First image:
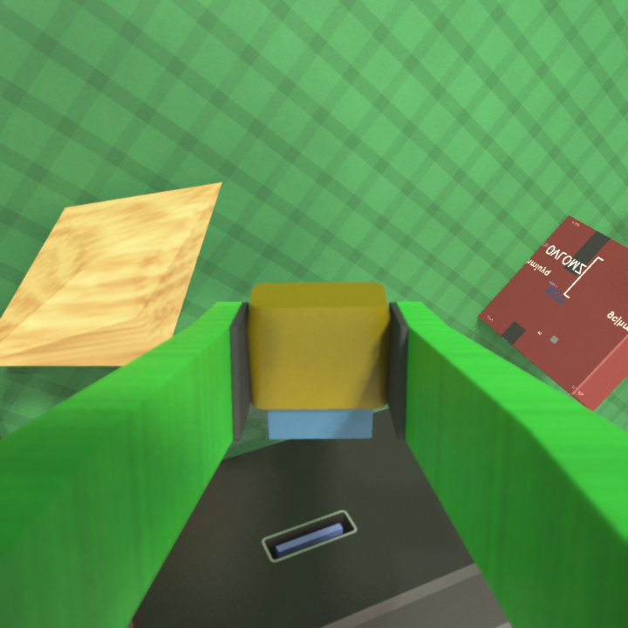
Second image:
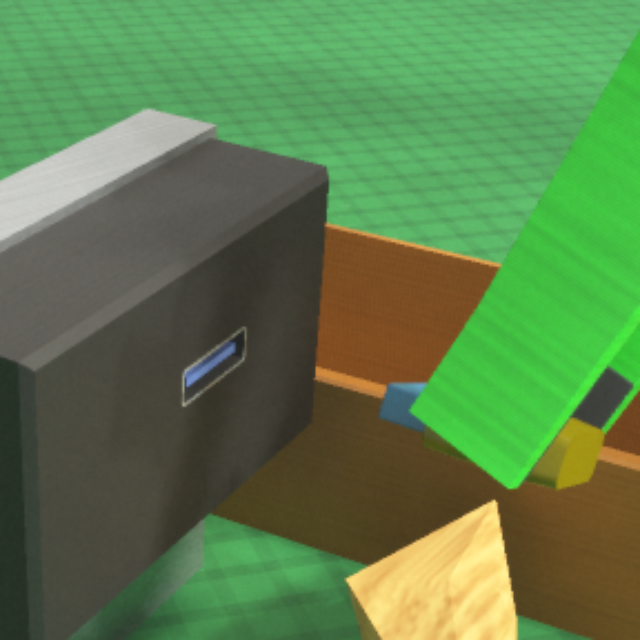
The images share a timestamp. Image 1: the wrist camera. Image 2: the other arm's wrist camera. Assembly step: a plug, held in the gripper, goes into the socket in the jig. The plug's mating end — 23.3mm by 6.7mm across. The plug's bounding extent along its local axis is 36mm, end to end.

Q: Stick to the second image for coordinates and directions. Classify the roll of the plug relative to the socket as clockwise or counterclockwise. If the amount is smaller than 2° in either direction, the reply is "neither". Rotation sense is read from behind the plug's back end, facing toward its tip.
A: clockwise
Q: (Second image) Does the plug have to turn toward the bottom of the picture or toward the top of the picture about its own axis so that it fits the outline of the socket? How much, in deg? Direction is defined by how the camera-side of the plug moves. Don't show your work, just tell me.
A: 25° down
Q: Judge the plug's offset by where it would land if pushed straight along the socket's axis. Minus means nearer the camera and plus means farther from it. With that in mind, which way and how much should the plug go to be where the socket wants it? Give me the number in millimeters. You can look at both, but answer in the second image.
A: +3.3 mm
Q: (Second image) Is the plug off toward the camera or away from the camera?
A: toward the camera
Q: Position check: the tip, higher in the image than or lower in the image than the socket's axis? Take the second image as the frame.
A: higher
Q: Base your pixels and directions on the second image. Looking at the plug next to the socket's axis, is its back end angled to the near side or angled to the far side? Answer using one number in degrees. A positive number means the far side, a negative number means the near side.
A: +1
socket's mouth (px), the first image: (309, 535)
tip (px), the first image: (320, 429)
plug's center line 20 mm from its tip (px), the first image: (319, 357)
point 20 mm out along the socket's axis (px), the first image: (309, 482)
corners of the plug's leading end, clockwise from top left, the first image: (269, 420), (370, 419), (372, 439), (268, 439)
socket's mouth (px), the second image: (214, 365)
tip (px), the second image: (404, 399)
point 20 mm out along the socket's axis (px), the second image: (300, 392)
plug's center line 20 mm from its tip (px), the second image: (501, 432)
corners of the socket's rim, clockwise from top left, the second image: (184, 373), (244, 328), (243, 358), (183, 404)
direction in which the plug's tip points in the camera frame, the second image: [-0.85, -0.32, 0.42]
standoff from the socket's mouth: 42.4 mm
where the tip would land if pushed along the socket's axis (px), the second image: (214, 341)
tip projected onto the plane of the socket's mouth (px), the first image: (319, 551)
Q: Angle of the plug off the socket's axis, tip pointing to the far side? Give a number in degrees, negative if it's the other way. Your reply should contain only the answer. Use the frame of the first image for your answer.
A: -1
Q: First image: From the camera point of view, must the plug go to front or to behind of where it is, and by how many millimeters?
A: To behind, 5.2 mm
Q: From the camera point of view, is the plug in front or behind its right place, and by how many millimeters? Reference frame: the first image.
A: In front, 5.2 mm
